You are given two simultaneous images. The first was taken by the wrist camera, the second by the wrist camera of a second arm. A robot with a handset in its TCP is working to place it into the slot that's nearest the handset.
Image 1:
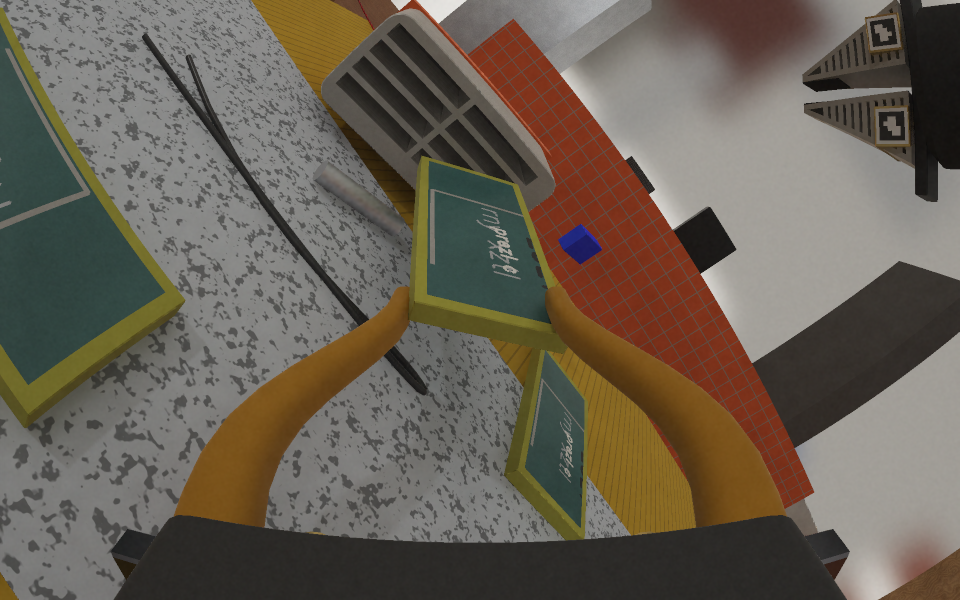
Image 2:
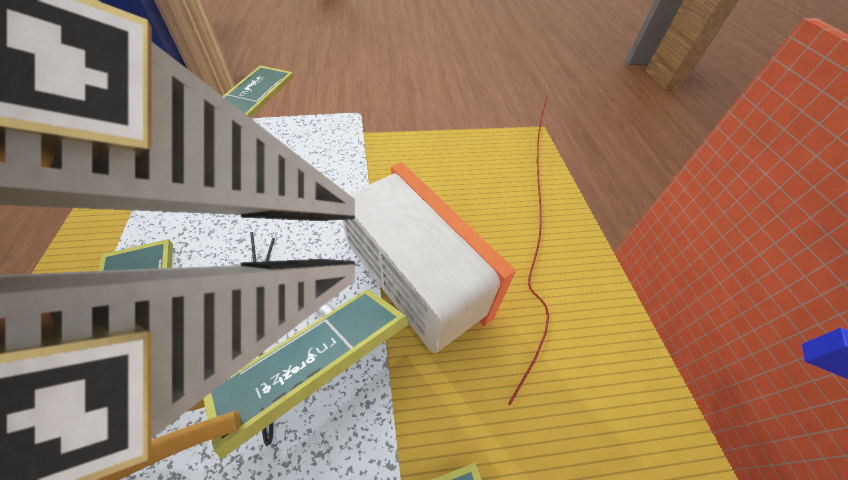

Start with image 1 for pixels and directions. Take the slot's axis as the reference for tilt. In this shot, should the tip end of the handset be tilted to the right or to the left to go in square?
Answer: It should be tilted to the right.
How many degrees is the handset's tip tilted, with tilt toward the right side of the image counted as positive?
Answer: -3°
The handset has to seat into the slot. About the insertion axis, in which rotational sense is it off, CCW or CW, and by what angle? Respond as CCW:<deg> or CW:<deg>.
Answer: CCW:30
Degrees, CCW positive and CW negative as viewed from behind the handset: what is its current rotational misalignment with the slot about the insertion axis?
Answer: 30°
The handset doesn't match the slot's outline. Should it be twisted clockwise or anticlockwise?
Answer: clockwise
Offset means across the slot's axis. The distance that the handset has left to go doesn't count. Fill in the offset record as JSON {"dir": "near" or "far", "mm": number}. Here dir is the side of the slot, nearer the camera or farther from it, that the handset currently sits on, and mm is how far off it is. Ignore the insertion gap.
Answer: {"dir": "near", "mm": 4}
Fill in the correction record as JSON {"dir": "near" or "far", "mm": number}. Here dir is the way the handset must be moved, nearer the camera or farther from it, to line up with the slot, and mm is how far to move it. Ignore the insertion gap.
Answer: {"dir": "far", "mm": 4}
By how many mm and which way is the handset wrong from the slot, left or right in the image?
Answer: 1 mm right
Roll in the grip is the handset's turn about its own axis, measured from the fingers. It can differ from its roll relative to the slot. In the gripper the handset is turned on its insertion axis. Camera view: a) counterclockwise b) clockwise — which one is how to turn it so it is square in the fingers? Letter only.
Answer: a
